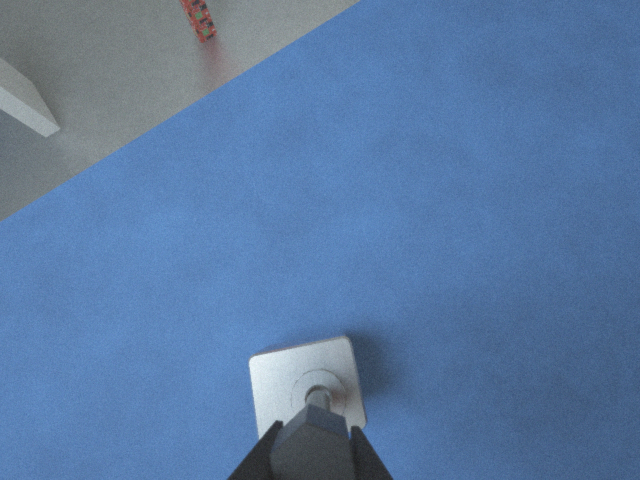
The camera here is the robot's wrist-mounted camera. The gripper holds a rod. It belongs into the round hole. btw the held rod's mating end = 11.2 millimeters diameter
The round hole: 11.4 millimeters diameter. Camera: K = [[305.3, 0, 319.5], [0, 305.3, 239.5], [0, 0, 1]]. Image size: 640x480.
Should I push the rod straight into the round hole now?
Yes. It's lined up and straight, so guide it straight in.
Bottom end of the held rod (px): (318, 403)
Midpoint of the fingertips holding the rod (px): (316, 435)
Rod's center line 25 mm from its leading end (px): (317, 421)
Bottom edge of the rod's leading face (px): (318, 416)
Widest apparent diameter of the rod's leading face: 26 px
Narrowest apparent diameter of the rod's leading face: 24 px
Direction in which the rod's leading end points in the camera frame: [0.01, 0.23, 0.97]
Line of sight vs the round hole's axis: 14.2°
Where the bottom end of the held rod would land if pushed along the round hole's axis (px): (318, 399)
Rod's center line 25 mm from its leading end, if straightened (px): (317, 421)
